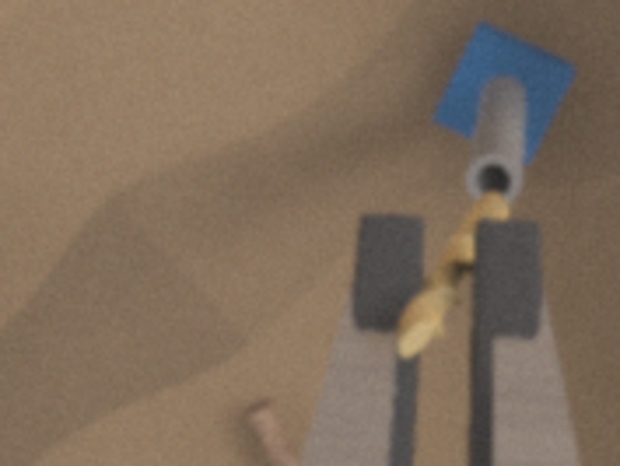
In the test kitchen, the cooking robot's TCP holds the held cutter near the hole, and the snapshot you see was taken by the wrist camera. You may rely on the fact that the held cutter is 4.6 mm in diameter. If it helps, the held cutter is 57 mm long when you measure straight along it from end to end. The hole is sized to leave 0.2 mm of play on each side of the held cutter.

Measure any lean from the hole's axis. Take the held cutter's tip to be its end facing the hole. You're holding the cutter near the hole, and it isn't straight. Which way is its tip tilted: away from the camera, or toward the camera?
away
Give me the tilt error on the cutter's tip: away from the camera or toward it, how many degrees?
Away from the camera, 6°
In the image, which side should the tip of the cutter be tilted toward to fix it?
Left
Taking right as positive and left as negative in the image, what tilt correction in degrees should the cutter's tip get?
-6°
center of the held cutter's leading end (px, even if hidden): (491, 208)
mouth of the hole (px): (493, 180)
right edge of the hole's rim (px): (511, 182)
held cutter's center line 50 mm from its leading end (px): (427, 318)
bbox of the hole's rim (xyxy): [475, 163, 511, 197]
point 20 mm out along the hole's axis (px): (488, 229)
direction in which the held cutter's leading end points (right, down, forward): [0.22, -0.15, 0.96]
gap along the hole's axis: 12 mm
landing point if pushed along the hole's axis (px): (494, 181)
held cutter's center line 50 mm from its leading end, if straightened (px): (474, 373)
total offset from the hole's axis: 0 mm
